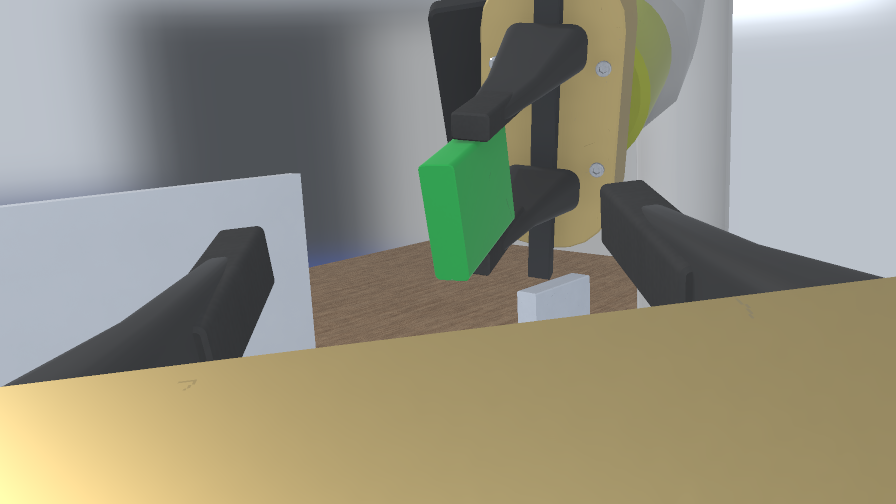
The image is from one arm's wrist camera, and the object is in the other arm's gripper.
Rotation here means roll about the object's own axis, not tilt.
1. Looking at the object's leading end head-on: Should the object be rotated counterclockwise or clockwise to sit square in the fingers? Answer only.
clockwise
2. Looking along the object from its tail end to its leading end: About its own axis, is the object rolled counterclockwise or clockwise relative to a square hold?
clockwise
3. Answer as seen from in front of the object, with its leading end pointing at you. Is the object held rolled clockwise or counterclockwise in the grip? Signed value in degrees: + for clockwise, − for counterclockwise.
-7
